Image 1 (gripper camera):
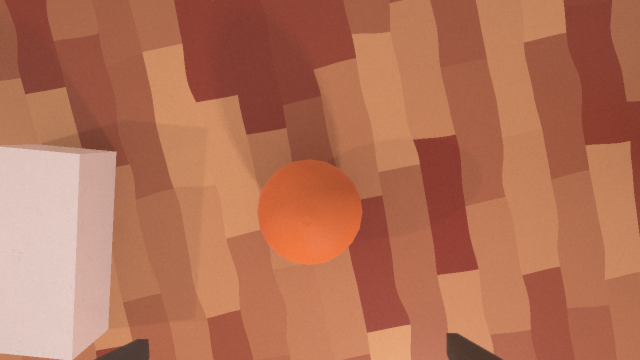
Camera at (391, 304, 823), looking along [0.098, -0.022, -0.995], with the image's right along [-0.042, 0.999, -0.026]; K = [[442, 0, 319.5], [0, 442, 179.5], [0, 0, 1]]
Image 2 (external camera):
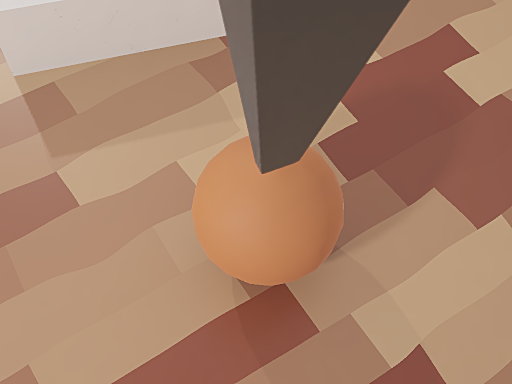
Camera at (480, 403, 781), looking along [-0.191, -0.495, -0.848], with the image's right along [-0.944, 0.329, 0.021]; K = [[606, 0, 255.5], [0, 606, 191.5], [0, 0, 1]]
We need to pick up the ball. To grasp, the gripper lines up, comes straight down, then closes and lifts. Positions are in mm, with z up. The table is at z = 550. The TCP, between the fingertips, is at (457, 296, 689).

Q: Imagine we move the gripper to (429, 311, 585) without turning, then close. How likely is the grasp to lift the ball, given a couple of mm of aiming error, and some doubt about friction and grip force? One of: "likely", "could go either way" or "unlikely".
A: likely

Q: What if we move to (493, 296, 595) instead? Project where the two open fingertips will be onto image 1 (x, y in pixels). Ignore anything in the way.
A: (220, 327) and (396, 324)

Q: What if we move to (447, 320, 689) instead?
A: (225, 321) and (527, 314)
